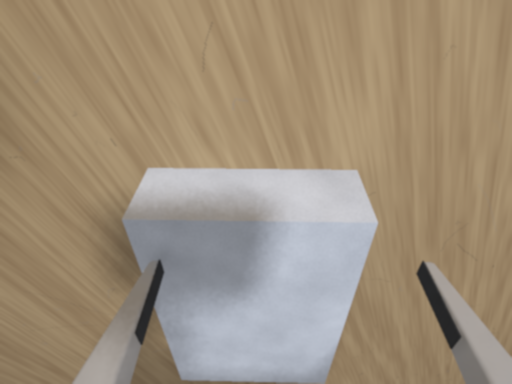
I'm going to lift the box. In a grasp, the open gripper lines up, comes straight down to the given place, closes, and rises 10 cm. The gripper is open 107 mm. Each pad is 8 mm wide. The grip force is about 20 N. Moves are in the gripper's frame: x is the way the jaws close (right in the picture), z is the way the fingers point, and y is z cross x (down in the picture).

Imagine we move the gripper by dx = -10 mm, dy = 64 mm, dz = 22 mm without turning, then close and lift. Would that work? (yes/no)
no

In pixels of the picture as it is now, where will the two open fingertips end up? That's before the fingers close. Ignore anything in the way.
(176, 303) and (354, 304)

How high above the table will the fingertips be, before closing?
17 mm
